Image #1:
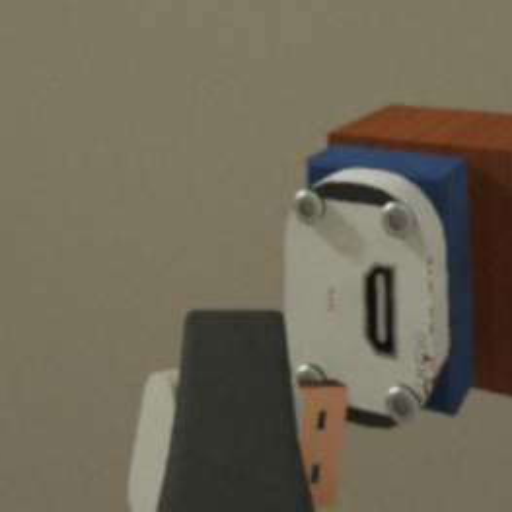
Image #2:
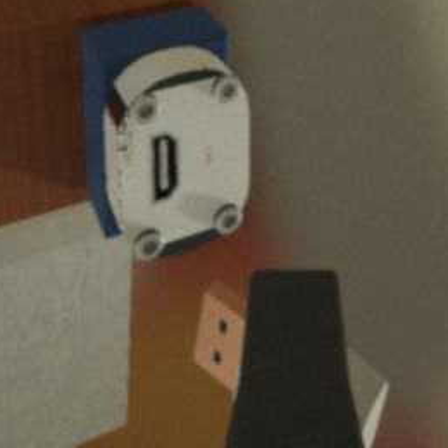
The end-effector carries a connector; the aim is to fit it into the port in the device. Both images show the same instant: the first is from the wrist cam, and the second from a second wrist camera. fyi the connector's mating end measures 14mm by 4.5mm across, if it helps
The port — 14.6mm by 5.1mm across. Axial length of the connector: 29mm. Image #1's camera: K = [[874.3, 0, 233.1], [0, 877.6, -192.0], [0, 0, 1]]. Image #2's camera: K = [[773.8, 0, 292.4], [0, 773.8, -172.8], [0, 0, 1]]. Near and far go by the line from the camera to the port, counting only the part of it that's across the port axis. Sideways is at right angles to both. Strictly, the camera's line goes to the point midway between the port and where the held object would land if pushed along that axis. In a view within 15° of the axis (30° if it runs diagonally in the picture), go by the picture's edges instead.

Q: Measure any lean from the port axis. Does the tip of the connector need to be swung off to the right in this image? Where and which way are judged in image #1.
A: No.

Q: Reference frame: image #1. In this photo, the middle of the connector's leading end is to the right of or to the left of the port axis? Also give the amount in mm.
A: 7.0 mm right

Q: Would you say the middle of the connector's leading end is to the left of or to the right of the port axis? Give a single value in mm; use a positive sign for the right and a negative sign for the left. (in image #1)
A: 7.0

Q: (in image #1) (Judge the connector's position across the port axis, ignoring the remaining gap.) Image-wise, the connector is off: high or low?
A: Low

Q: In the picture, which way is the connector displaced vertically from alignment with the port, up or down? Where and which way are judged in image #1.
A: Down

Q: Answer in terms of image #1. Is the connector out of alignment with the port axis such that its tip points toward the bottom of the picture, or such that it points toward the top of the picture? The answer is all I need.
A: Down

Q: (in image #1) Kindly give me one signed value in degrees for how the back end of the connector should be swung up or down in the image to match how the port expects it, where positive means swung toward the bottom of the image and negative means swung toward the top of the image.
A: +11.8°
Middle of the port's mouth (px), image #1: (379,309)
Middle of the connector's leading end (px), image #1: (333,438)
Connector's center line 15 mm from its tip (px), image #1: (242,442)
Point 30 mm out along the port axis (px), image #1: (319,375)
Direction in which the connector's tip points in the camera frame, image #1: [0.84, 0.29, 0.46]
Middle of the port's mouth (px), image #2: (165,166)
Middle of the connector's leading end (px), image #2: (207,315)
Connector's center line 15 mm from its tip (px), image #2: (287,374)
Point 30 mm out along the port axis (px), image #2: (219,259)
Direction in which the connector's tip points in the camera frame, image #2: [-0.84, -0.29, 0.46]
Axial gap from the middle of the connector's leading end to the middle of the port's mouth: 42.5 mm
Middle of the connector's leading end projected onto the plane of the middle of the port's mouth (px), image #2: (132,167)
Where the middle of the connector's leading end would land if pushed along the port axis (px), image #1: (417,327)
